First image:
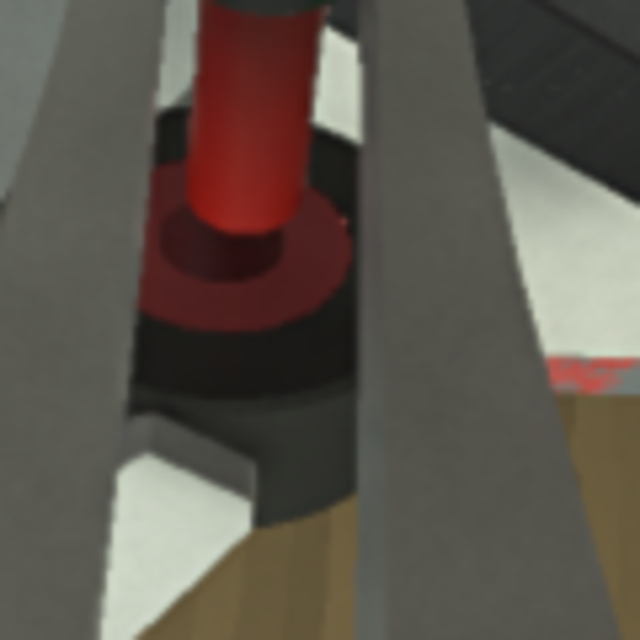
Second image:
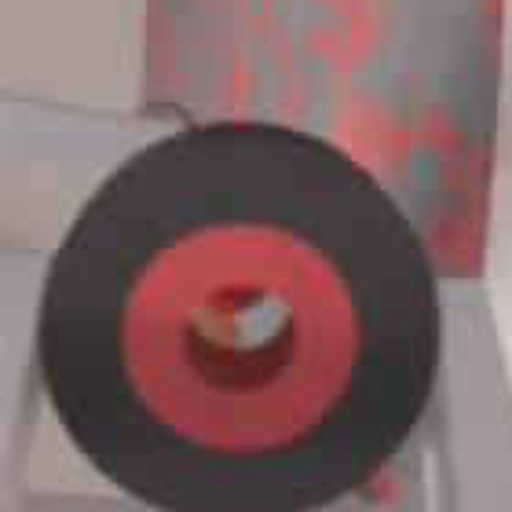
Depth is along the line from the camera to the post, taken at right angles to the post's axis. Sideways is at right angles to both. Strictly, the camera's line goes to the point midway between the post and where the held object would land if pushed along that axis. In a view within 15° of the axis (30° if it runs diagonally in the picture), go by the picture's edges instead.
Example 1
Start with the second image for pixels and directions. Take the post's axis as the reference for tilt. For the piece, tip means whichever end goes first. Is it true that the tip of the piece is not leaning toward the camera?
Yes
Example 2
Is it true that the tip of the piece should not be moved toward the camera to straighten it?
No
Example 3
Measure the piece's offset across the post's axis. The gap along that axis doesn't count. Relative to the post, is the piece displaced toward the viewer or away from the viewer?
Away from the viewer
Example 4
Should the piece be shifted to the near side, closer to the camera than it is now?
Yes
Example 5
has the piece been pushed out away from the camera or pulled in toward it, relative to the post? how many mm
pushed out away from the camera, 1.2 mm
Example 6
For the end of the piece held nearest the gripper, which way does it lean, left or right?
left
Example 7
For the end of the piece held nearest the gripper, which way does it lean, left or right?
left
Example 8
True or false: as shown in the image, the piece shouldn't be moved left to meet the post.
True
